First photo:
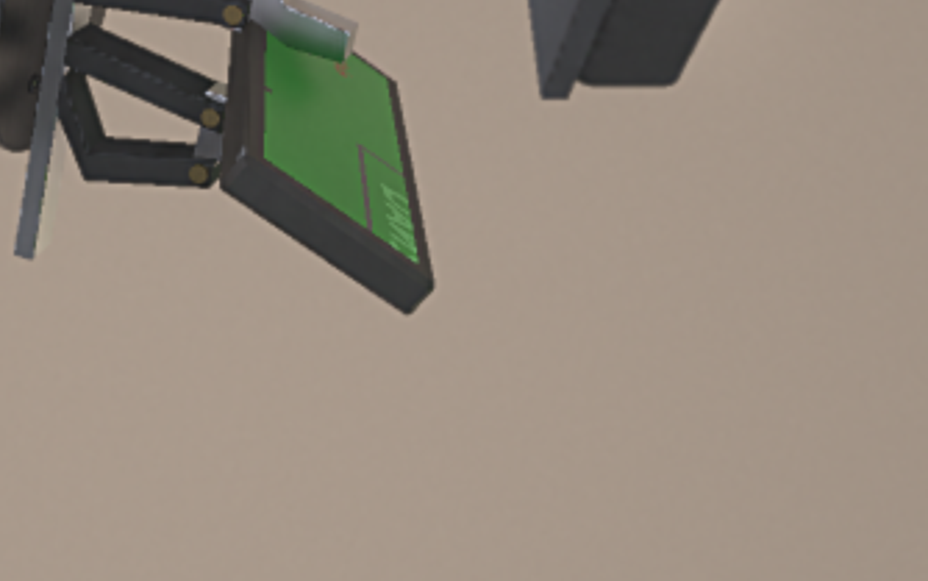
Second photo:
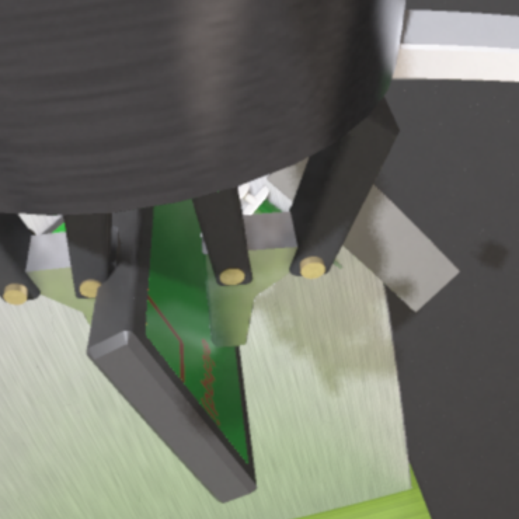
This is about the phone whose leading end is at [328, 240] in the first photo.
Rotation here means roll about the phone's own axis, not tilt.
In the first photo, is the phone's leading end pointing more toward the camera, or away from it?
toward
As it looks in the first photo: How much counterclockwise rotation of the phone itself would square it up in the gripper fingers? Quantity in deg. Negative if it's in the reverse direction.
24
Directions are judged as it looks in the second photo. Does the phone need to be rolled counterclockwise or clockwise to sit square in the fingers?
clockwise
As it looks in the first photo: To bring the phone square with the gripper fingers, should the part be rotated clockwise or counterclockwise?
counterclockwise
